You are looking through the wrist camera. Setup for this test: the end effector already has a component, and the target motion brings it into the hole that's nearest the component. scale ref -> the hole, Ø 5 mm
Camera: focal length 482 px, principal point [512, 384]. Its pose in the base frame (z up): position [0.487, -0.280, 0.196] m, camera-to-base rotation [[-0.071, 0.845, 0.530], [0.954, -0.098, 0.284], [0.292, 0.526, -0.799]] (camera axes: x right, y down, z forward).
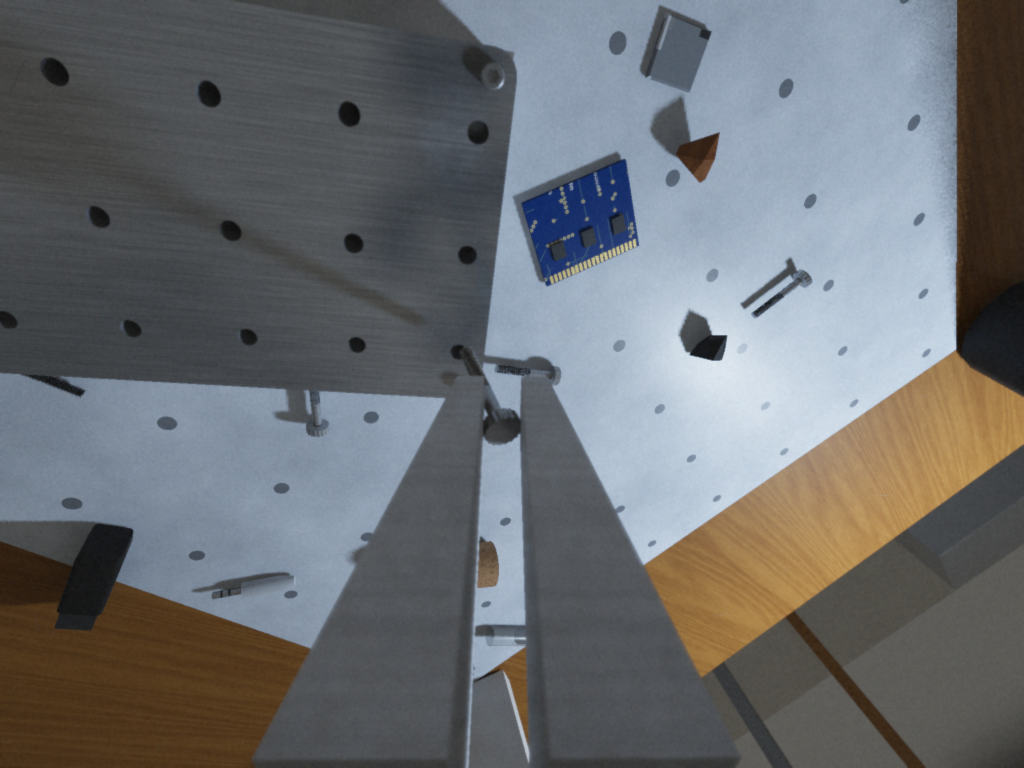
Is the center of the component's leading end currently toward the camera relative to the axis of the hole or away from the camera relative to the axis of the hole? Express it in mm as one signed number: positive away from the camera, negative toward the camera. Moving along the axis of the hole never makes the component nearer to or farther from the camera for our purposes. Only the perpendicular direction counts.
-3

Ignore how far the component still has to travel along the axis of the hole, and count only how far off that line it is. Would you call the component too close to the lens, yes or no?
Yes

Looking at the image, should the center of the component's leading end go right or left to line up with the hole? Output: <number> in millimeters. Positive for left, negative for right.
2

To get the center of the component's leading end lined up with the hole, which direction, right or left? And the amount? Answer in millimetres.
2 mm left

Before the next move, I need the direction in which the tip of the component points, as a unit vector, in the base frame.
[-0.15, -0.07, -0.99]

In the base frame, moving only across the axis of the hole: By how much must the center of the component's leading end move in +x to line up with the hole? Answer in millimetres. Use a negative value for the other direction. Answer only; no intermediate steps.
3

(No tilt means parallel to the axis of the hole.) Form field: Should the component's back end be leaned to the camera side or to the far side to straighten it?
The back end should be leaned 10.6° to the camera side.

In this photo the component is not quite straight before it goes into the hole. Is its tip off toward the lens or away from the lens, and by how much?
Toward the lens, 10.6°

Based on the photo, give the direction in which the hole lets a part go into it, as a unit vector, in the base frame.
[0.01, 0.20, -0.98]

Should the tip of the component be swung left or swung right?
It should be swung right.
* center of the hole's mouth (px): [458, 352]
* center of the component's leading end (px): [466, 351]
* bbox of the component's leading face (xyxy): [459, 346, 473, 357]
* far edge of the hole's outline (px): [459, 359]
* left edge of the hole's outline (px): [450, 352]
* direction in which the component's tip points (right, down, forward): [-0.34, -0.64, 0.69]
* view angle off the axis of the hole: 27.9 degrees
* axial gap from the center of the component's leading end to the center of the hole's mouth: 5 mm
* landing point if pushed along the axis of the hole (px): [466, 344]
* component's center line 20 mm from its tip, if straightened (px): [468, 389]
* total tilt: 18.0 degrees
